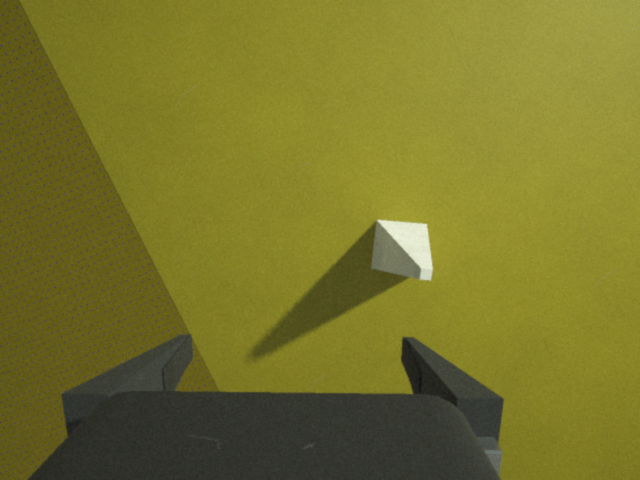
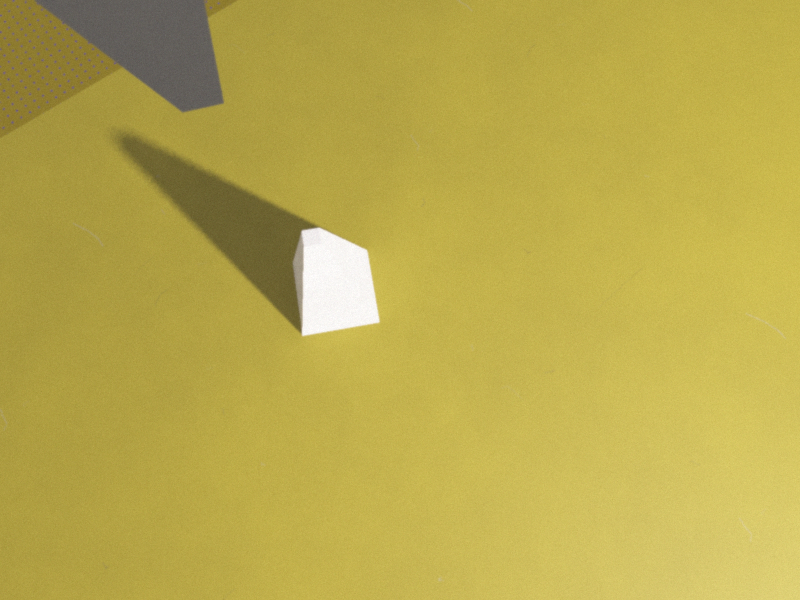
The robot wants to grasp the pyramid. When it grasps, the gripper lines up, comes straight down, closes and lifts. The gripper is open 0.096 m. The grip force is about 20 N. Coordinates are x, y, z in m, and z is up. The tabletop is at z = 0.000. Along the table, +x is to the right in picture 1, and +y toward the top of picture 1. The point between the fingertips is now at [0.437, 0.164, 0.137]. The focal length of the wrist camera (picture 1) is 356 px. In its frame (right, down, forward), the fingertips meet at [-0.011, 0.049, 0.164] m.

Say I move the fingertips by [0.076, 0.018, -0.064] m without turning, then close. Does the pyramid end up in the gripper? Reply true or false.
true

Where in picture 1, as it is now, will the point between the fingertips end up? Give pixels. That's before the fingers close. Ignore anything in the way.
[424, 269]
